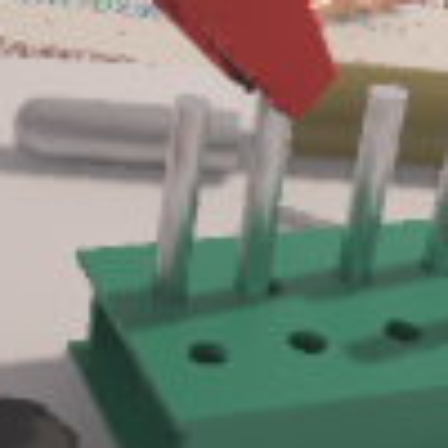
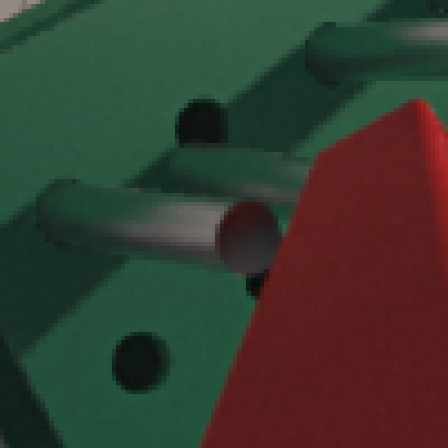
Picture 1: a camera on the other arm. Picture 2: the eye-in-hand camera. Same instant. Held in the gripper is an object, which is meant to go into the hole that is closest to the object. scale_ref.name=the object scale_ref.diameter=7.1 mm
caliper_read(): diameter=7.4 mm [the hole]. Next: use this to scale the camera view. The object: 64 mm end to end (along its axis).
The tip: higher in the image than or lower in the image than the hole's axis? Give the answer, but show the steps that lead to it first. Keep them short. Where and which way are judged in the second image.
Tip at (195, 171), hole at (204, 130)
Gap along the axis ≈ 2.0 mm
Pushed straight in, it lands at (187, 170)
Its miss has a component of 40.8 px toward the bottom of the picture
Scale that way ≈ 8.39 px/mm
Offset = 40.8 / 8.39 = 4.9 mm
So: lower

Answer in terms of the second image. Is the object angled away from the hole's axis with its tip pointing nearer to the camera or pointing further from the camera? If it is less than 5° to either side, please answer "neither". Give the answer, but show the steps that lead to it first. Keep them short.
If it were straight, the object would be seen about 29° from end-on
It's seen about 28° from end-on
Its rear end leans 29 - 28 = 1° nearer to the camera, so its tip points further from the camera
So: neither

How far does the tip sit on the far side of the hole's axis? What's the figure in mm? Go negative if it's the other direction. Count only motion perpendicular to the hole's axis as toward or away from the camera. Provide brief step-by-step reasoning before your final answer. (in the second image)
The second image: tip at (195, 171), hole at (204, 130)
The first image: tip at (251, 286), hole at (262, 284)
Let g be the gap along the axis, d the offset away from the second image's camera, and s the offset downward in the second image
s ≈ 4.9 mm
In the second image it looks -0.9 mm out along the axis: 0.48 g + 0.88 d - 0.02 s = -0.9
In the first image it looks -0.7 mm out along the axis: 0.86 g - 0.01 d - 0.51 s = -0.7
Solving: g = 2.1 mm, d = -2.0 mm
So: -2.0
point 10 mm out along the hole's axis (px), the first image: (269, 241)
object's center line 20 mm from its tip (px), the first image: (262, 199)
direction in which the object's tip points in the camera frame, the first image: [-0.05, 0.88, 0.47]
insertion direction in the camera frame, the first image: [-0.09, 0.90, 0.43]
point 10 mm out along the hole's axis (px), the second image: (246, 131)
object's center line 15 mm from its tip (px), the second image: (257, 182)
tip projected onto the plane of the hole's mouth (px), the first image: (249, 294)
